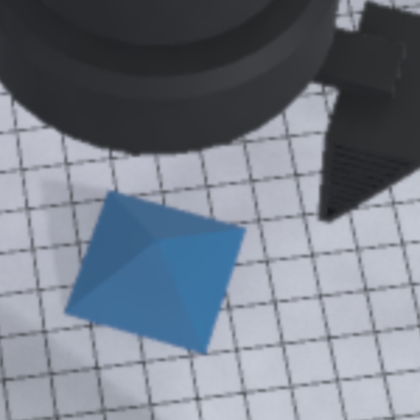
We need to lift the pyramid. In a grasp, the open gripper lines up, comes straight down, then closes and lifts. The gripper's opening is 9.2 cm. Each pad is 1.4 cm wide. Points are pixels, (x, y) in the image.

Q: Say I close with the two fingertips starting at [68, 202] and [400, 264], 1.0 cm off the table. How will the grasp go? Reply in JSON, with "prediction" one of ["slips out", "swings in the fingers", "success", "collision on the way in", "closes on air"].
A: {"prediction": "slips out"}
